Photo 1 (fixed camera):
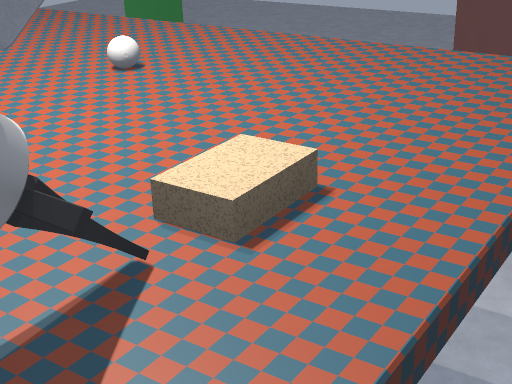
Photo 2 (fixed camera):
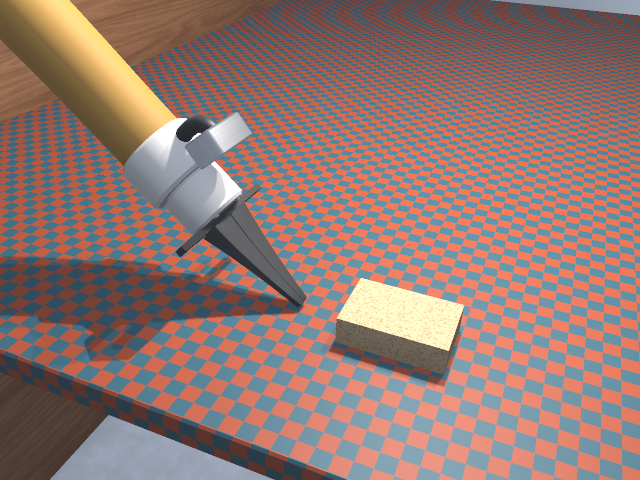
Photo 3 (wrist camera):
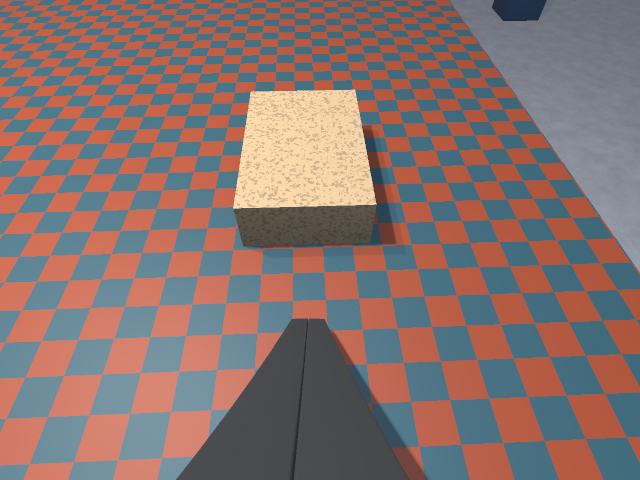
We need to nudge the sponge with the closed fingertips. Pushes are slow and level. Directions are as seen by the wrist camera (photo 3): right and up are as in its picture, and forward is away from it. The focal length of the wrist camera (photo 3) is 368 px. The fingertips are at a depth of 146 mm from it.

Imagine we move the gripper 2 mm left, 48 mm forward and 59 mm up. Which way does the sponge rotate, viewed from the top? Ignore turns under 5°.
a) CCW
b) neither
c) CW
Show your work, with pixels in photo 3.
The push goes from (308, 323) to (306, 190).
In photo 3, it goes mostly up.
The center of mass is at (304, 160). Projected to the push's height, it's at (305, 171).
The push's line passes through the center of mass.
Pushing up, through the center of mass, slides it with almost no turn.
Answer: b
